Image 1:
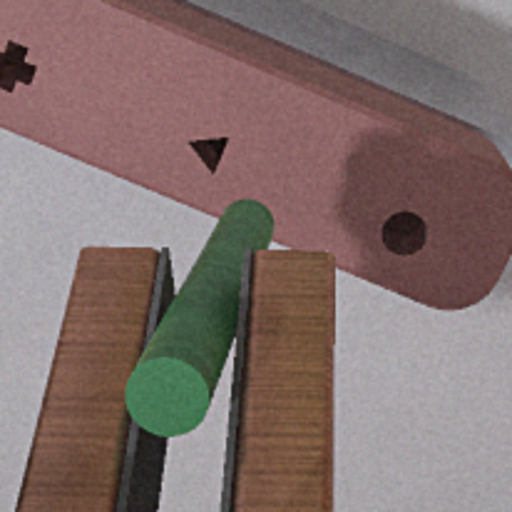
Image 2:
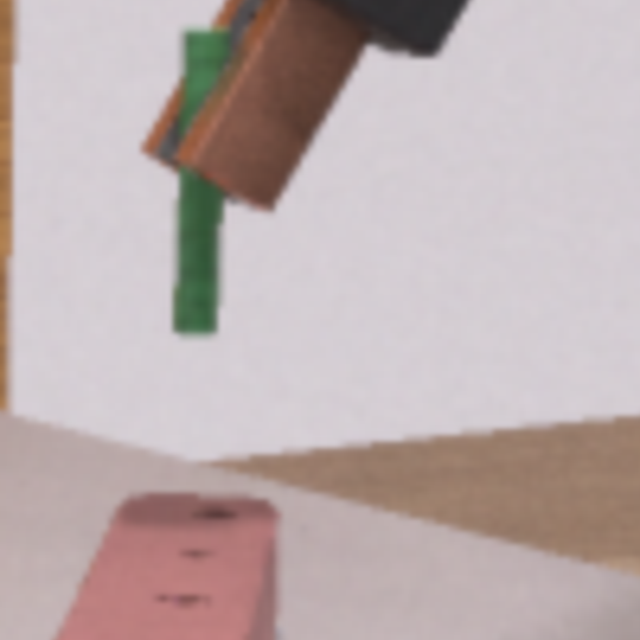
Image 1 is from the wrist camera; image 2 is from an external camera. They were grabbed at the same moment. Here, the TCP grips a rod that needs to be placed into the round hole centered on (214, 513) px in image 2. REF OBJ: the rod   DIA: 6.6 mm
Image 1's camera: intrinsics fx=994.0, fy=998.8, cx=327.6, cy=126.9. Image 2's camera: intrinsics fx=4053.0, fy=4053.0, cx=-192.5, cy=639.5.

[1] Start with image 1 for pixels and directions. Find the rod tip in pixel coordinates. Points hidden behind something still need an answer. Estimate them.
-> x=247, y=225
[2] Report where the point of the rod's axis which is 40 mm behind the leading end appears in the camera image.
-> x=177, y=375
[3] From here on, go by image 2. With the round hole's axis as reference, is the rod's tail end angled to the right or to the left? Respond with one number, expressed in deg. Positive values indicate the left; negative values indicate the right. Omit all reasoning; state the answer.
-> -0.6
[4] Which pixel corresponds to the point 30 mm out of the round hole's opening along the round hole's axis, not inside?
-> x=219, y=318
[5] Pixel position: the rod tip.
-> x=195, y=331
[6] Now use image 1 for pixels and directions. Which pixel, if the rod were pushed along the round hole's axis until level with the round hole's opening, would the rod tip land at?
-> x=268, y=161
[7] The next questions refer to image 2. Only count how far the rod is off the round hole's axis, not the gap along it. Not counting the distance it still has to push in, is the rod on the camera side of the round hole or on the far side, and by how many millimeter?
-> On the camera side, 23.3 mm.
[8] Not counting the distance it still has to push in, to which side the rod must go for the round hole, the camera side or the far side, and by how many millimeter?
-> To the far side, 23.3 mm.
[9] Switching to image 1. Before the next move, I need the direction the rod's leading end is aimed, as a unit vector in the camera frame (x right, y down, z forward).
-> [0.06, -0.21, 0.98]
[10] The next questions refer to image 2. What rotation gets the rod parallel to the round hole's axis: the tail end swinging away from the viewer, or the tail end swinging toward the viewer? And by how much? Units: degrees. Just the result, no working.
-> Away, 2.3°
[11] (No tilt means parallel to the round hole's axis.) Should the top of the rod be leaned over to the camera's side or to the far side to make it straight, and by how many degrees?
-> To the far side, 2.3 degrees.
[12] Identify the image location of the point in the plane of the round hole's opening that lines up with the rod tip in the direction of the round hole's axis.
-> x=189, y=542
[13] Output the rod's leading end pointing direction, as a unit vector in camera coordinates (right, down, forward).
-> [-0.01, 0.97, 0.26]
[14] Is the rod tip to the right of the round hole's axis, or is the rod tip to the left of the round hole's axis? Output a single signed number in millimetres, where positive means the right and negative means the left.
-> -3.5
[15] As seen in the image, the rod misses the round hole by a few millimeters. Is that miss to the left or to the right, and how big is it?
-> To the left, 3.5 mm
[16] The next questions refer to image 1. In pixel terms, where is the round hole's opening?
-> x=404, y=233
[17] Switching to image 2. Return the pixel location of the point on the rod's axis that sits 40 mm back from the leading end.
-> x=205, y=56
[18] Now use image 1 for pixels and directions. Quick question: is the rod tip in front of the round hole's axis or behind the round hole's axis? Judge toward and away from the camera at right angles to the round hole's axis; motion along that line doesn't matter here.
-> In front
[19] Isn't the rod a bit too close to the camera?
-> Yes
